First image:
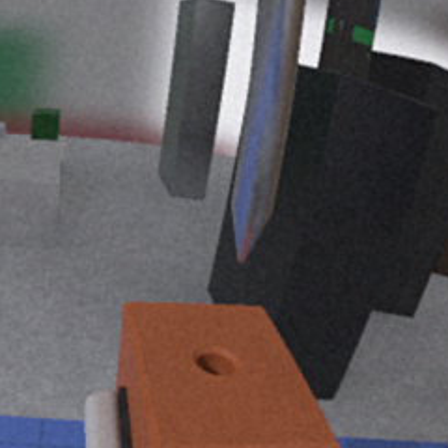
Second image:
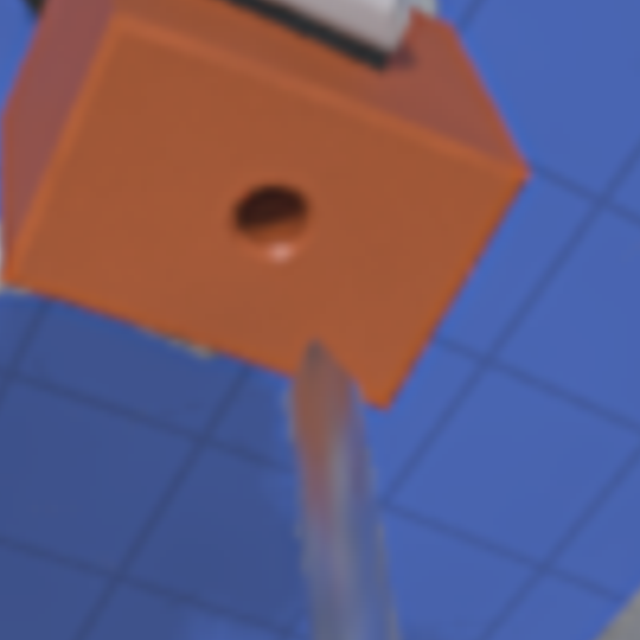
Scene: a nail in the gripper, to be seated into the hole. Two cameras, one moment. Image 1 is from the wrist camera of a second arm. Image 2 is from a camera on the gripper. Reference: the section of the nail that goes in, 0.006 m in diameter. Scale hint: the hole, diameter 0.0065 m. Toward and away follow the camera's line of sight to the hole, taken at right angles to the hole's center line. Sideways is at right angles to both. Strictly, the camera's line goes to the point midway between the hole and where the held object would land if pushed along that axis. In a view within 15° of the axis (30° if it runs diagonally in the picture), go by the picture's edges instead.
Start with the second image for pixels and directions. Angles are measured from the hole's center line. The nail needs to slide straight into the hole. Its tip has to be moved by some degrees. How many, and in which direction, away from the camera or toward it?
3.3 degrees, toward the camera.
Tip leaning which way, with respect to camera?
Away from the camera.
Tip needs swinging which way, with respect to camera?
Toward the camera.
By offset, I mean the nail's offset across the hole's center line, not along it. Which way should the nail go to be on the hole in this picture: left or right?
left
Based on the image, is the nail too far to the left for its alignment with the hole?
No
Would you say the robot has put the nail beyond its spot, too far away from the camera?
Yes
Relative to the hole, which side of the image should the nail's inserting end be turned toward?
Left
